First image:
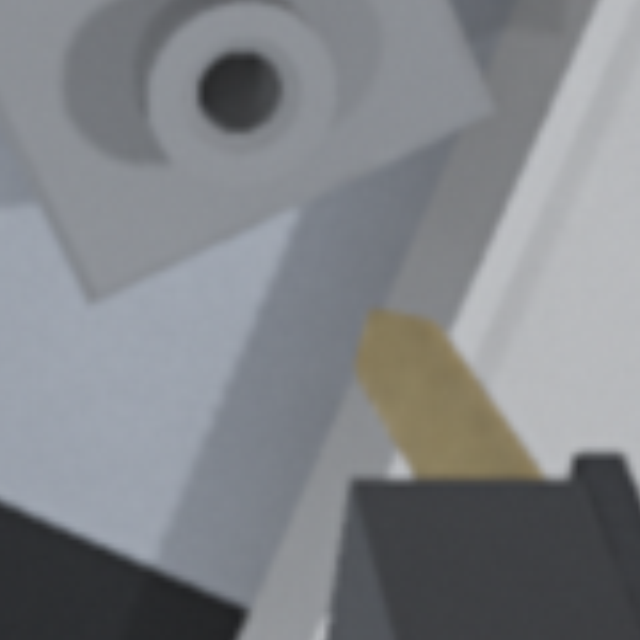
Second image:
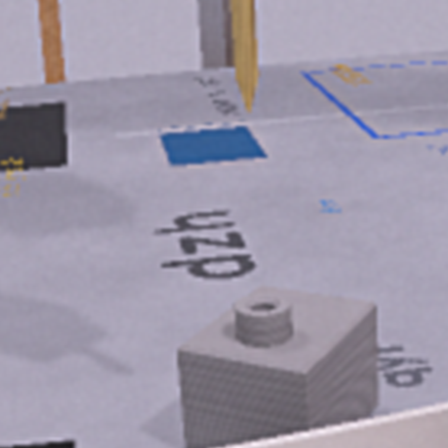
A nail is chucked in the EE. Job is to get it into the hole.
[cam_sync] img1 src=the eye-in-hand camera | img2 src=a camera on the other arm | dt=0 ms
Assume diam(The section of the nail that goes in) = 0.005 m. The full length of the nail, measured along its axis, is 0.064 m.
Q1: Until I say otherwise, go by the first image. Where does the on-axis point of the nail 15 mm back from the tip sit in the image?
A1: (438, 414)
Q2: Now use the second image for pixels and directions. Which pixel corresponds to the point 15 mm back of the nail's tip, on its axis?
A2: (245, 41)
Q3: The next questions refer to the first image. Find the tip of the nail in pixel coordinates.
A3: (374, 314)
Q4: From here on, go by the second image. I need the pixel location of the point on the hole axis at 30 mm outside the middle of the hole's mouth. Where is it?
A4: (255, 175)
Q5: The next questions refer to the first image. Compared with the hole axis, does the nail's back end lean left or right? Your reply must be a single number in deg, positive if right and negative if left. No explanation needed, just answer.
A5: 0
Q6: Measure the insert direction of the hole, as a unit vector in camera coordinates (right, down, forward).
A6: [0.00, -0.36, 0.93]
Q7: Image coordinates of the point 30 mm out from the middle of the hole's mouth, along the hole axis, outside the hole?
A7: (323, 221)
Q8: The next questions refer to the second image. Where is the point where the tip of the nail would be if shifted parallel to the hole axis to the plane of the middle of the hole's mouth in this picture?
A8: (259, 305)
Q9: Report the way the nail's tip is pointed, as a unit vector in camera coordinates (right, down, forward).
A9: [0.05, 0.96, 0.28]
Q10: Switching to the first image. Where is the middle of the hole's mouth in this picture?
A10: (242, 95)
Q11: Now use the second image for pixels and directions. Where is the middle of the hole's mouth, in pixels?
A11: (262, 303)
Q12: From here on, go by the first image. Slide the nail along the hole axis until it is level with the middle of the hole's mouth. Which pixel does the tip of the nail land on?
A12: (243, 108)
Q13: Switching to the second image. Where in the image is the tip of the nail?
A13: (249, 111)
